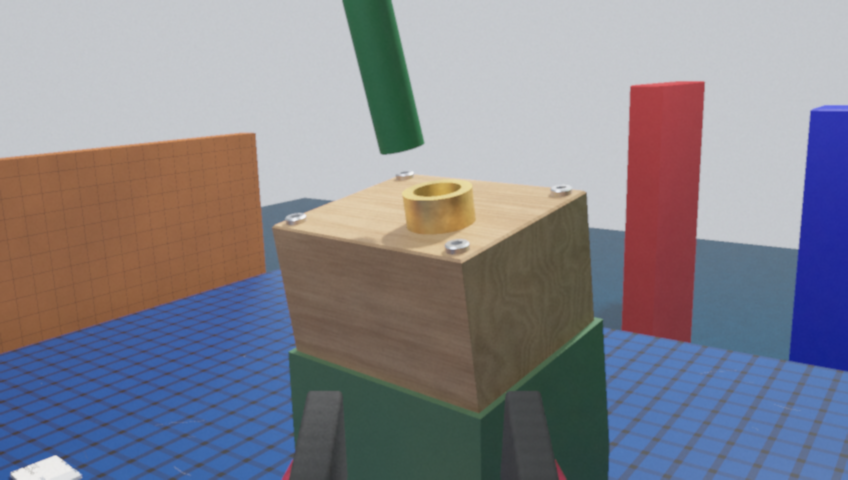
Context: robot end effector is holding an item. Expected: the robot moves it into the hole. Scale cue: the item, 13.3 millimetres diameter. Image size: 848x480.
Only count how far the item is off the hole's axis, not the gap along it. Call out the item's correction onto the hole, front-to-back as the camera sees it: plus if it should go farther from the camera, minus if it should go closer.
-8.4 mm

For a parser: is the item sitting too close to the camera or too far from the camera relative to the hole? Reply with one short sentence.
It is too far from the camera.

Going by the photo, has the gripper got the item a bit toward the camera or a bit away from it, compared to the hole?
A bit away from the camera, 8.4 mm.

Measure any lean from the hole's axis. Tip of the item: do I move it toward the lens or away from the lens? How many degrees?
Away from the lens, 2.8°

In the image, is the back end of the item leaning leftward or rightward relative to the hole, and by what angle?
Leftward, 5.7°

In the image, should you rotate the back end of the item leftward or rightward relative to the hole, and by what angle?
Rightward, 5.7°

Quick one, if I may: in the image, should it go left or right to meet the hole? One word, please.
right

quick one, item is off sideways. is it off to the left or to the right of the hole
to the left
